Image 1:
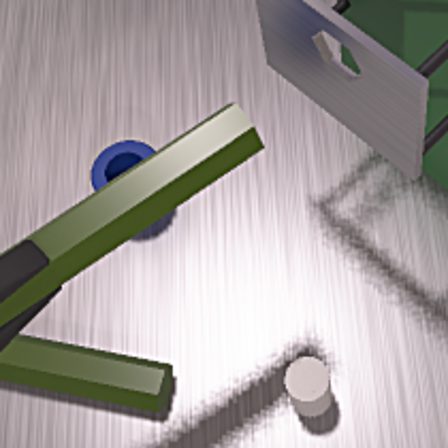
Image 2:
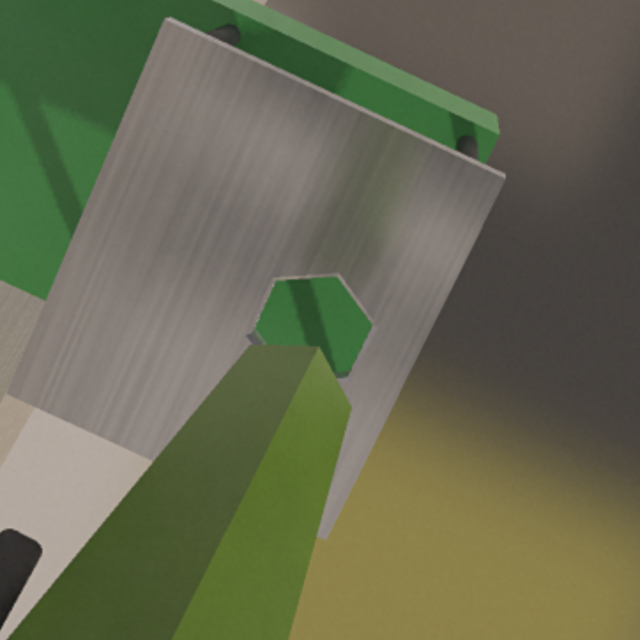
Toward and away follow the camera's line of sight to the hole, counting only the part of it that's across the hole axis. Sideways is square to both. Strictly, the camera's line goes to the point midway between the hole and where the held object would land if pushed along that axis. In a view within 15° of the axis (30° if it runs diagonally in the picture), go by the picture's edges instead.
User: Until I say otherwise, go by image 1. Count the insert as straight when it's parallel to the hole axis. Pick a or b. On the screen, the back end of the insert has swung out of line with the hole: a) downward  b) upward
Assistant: b
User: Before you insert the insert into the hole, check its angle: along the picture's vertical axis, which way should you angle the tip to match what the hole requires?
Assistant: Up
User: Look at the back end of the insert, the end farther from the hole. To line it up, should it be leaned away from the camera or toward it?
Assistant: Toward it
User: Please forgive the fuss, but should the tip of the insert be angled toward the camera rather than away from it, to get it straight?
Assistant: No
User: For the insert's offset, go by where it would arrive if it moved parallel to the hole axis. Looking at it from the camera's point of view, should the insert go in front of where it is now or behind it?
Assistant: front
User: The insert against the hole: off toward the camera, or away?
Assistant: away
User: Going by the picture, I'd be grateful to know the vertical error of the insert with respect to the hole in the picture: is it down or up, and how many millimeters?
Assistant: Up, 3.4 mm
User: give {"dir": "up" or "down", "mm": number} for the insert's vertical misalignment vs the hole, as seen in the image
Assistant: {"dir": "up", "mm": 3.4}
